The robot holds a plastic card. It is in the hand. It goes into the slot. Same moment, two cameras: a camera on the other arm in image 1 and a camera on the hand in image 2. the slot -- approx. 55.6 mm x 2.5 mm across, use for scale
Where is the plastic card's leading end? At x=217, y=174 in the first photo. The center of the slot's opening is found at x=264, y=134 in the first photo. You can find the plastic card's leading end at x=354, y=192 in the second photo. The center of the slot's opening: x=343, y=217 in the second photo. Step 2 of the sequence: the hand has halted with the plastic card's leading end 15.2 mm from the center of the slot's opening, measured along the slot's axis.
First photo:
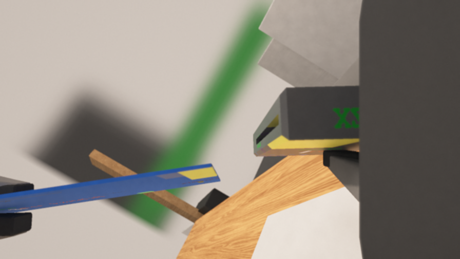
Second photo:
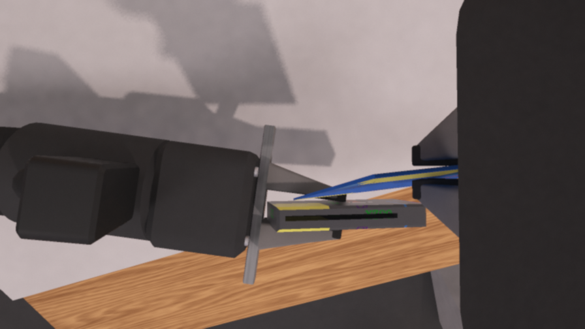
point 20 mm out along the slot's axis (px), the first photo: x=201, y=135
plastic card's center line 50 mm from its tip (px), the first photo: x=57, y=199
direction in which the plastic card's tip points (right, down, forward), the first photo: [0.99, -0.14, 0.03]
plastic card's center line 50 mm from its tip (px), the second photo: x=410, y=180
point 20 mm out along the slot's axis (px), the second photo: x=358, y=222
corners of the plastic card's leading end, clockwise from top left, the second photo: x=296, y=197, x=408, y=184, x=408, y=186, x=296, y=200
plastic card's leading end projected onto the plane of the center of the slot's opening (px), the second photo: x=342, y=190
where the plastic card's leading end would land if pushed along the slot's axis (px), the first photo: x=265, y=173

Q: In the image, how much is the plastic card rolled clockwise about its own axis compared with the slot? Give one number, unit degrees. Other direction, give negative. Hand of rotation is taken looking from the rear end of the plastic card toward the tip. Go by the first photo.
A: -6

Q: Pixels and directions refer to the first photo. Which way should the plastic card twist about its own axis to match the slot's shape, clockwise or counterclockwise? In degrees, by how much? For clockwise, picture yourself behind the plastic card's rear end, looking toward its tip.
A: clockwise, 6°

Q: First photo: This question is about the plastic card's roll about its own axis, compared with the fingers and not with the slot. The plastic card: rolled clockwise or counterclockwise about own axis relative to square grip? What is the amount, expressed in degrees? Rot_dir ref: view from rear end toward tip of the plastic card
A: counterclockwise, 6°

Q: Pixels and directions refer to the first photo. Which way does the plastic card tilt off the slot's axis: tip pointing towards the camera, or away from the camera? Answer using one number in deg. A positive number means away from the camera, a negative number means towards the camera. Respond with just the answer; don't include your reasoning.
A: 1

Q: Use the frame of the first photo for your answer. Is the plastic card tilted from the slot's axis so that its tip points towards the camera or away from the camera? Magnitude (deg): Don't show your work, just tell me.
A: away, 1°

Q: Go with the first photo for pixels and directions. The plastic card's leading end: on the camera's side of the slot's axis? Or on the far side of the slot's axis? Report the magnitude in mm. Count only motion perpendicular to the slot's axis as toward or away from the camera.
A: camera's side, 1 mm

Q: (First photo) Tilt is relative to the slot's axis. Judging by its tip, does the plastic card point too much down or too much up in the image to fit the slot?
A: up

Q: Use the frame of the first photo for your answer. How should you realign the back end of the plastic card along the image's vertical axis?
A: Tilt it up

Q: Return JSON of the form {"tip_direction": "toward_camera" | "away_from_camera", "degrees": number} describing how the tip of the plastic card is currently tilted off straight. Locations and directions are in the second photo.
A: {"tip_direction": "away_from_camera", "degrees": 2}
